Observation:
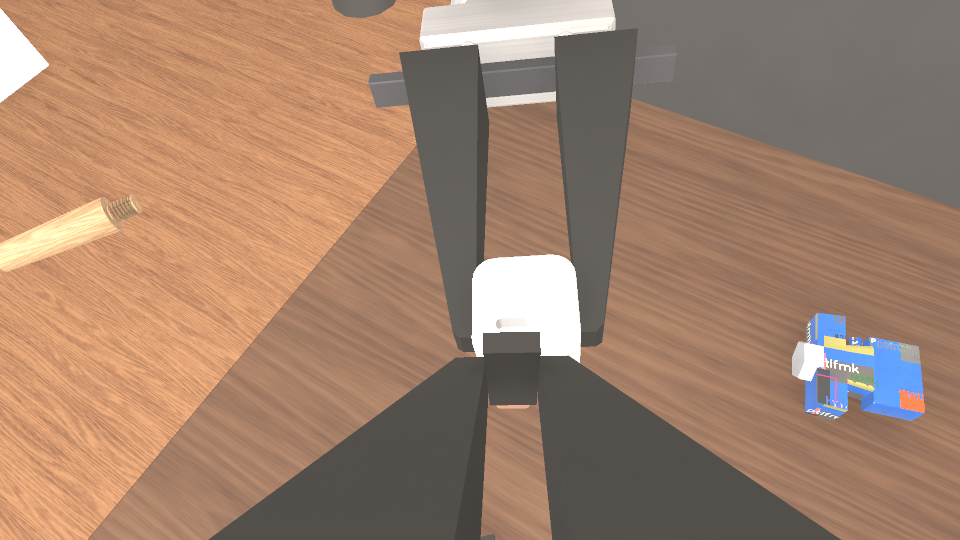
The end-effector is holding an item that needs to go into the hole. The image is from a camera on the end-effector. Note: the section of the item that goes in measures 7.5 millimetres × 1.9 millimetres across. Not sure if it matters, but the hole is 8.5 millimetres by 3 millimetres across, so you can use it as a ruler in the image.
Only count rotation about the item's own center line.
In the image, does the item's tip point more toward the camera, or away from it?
away
